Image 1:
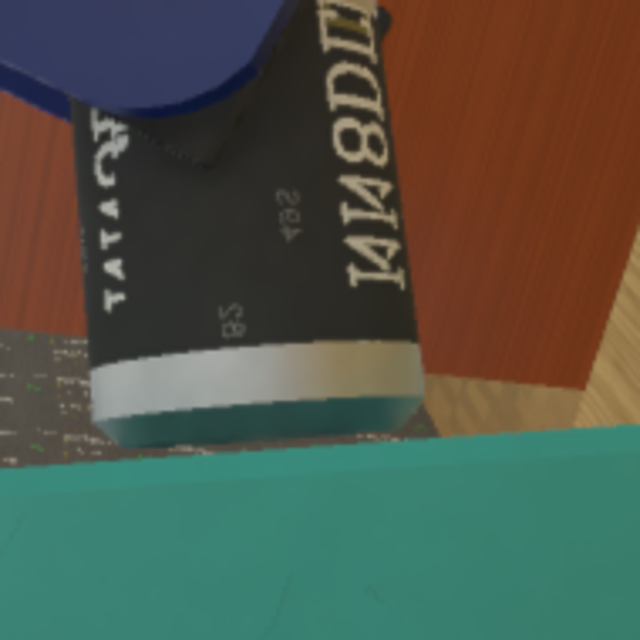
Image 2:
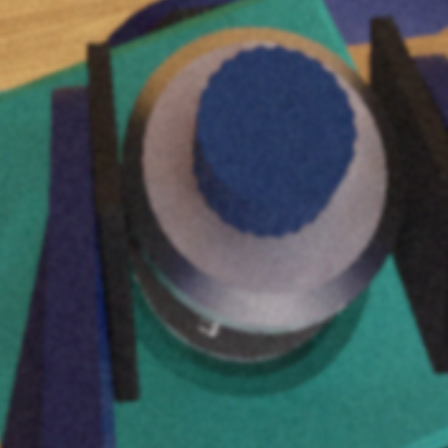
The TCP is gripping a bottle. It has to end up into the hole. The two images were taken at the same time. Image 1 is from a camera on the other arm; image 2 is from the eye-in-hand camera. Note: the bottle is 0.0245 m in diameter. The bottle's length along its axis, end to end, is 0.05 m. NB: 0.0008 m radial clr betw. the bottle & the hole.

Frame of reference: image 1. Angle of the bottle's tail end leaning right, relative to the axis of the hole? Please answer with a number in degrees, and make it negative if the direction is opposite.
0
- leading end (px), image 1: [260, 438]
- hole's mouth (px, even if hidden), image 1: [257, 455]
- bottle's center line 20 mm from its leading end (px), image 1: [234, 174]
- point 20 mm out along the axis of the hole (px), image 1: [231, 190]
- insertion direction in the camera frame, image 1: [0.07, 0.96, -0.25]
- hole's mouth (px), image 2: [237, 243]
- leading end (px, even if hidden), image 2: [236, 238]
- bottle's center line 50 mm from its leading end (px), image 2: [276, 124]
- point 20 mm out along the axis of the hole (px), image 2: [249, 209]
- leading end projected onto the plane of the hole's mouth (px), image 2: [235, 240]
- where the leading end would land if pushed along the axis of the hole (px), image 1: [262, 455]
